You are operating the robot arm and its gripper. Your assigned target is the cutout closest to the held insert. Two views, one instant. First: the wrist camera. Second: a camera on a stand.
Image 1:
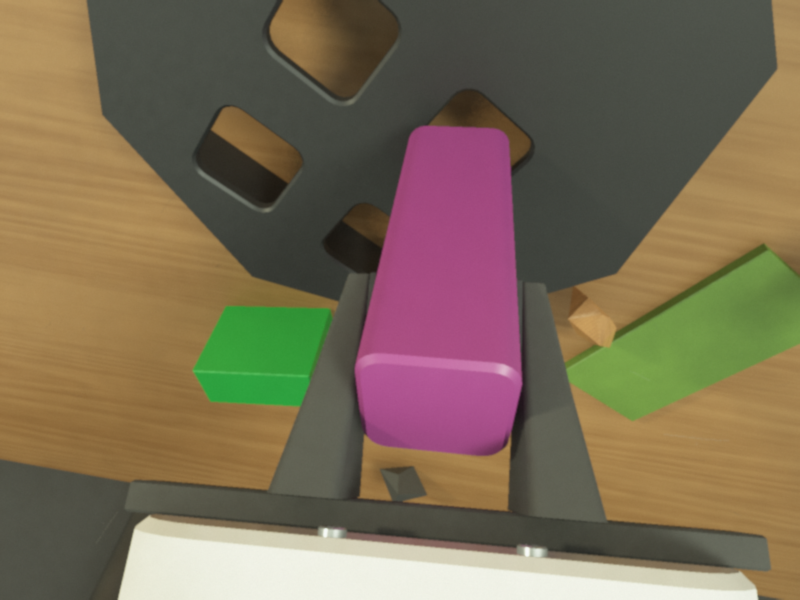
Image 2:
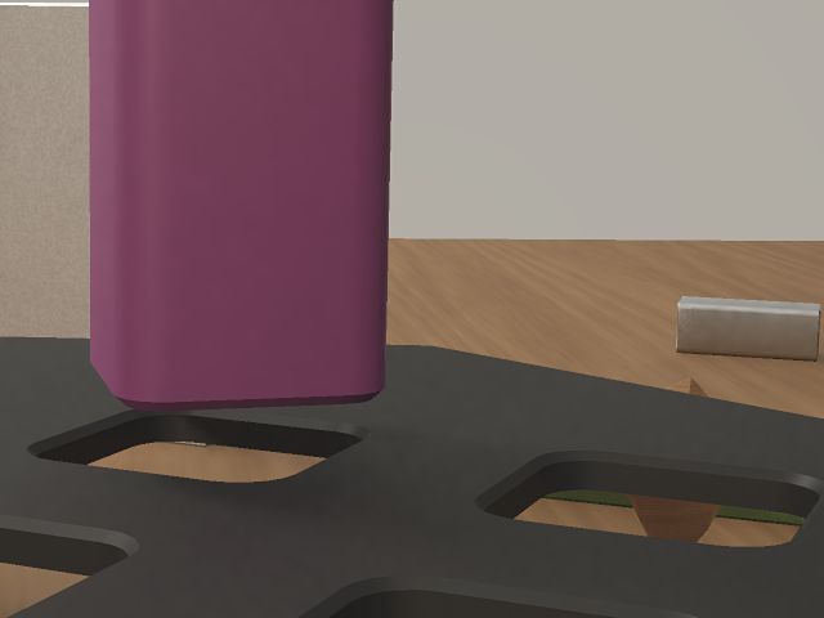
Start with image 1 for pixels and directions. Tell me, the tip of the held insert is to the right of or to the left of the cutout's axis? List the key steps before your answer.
Tip at (456,170), cutout at (469,152)
Gap along the axis ≈ 7.3 mm
Pushed straight in, it lands at (457,159)
Its miss has a component of 10.9 px to the left
Scale that way ≈ 3.13 px/mm
Offset = 10.9 / 3.13 = 3.5 mm
=> left
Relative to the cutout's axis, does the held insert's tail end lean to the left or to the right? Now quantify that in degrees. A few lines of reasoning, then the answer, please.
Tip at (456,170)
50 mm back along its center line: (447,275)
If it were straight, that would be at (447,275)
The difference has a component of 0.0 px to the left
At about 4.1 px/mm, that's 0.0 / 4.1 = 0.0 mm
Its tail end leans asin(0.0 / 50) = 0° that way
=> 0 degrees
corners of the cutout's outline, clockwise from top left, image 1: (467,83), (539,148), (471,209), (402,155)
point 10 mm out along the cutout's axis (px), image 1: (468,168)
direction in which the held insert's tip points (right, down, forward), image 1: [0.12, -0.69, 0.72]
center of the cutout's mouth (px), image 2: (204,440)
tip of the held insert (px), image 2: (233,383)
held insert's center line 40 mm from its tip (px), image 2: (236,27)
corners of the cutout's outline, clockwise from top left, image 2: (14,453), (155,403), (378,428), (263,484)
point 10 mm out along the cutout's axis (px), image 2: (204,355)
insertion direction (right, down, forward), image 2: [-0.02, 0.99, 0.15]
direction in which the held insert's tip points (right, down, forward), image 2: [-0.02, 0.99, 0.15]
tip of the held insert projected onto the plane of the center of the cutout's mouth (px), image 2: (232,445)
